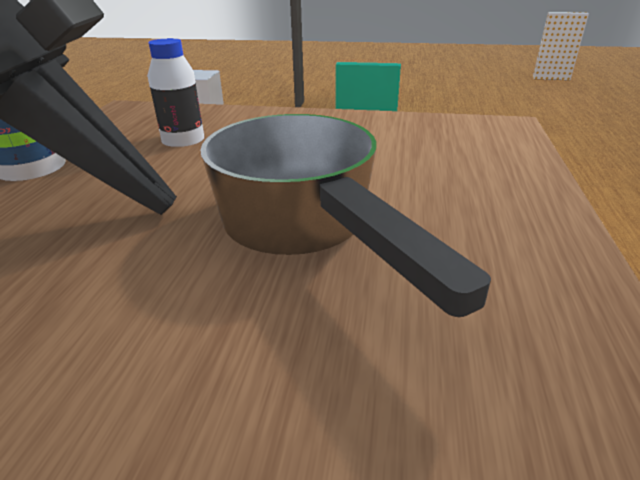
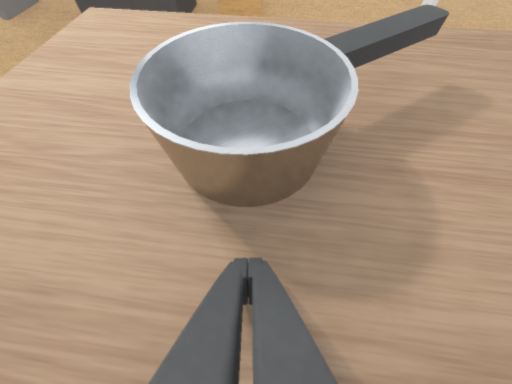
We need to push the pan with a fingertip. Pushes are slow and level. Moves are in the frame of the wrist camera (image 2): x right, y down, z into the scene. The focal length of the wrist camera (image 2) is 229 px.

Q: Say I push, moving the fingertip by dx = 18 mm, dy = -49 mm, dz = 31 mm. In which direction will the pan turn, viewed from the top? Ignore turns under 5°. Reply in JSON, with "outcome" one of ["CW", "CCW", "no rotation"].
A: {"outcome": "CCW"}

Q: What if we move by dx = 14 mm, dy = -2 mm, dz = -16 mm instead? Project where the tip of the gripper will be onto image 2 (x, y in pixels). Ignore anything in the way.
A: (278, 278)

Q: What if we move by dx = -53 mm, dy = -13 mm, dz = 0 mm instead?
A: (146, 244)

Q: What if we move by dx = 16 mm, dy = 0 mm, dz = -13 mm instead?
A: (282, 279)

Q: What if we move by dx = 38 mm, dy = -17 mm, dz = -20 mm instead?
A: (334, 245)
